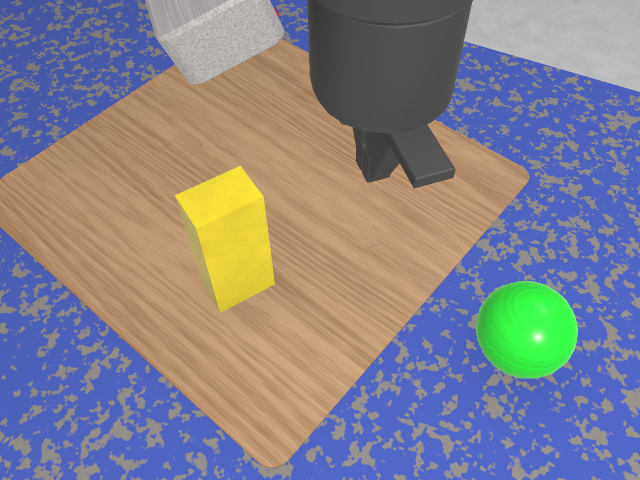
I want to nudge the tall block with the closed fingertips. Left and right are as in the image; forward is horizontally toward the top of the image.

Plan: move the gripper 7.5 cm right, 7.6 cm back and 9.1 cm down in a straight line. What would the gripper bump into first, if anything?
Nothing
